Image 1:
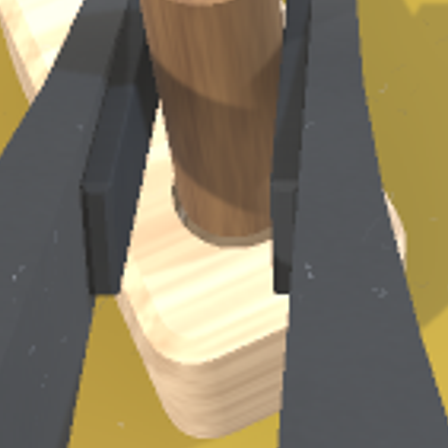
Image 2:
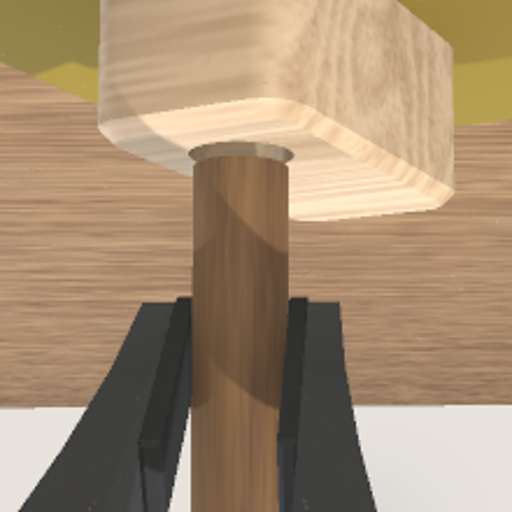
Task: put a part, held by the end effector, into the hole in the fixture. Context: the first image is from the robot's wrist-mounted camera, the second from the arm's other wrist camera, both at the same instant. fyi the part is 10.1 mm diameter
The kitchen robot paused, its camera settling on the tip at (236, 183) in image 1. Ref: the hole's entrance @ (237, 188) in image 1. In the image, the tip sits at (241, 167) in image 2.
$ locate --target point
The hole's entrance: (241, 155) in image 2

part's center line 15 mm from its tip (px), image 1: (224, 97)
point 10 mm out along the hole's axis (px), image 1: (229, 133)
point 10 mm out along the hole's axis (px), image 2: (241, 247)
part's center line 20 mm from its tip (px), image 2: (240, 354)
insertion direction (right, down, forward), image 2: [-0.01, -0.99, 0.14]
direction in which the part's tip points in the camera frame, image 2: [-0.01, -0.99, 0.14]
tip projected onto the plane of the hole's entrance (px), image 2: (241, 154)
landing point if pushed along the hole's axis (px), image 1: (237, 190)

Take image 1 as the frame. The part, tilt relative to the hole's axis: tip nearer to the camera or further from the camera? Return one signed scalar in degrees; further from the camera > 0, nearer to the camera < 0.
0

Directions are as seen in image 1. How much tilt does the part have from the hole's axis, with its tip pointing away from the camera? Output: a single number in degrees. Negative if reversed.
0

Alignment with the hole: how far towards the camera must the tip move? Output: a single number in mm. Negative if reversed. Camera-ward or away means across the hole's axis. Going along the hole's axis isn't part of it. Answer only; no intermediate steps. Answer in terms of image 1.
-0.2
